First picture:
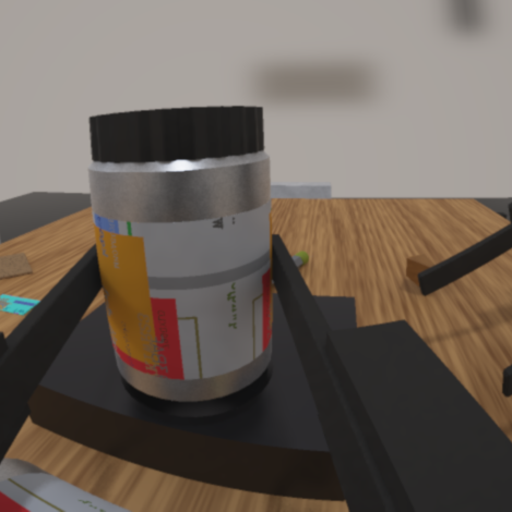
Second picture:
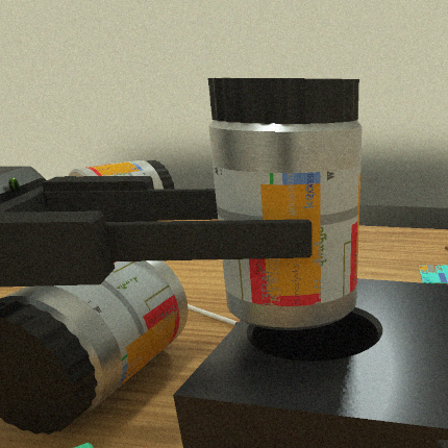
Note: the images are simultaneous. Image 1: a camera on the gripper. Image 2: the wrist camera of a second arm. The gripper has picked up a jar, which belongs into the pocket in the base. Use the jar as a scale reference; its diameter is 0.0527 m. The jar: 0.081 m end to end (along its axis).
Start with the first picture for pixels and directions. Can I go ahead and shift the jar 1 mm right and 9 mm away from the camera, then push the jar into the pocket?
Yes. It's already straight, so go ahead.
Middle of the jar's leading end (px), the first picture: x=194, y=355
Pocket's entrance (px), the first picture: x=196, y=364
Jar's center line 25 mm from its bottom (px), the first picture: x=188, y=291
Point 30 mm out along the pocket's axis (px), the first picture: x=190, y=296
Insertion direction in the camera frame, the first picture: [0.04, 0.99, 0.16]
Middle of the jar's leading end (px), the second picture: x=292, y=304
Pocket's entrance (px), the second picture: x=314, y=328
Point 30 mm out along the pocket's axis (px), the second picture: x=313, y=259
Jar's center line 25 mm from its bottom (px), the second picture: x=290, y=245
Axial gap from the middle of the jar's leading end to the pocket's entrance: 11 mm
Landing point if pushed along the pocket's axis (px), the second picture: x=293, y=329
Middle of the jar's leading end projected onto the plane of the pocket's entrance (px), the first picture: x=196, y=379
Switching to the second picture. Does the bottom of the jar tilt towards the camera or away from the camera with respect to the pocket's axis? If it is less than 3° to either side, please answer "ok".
ok
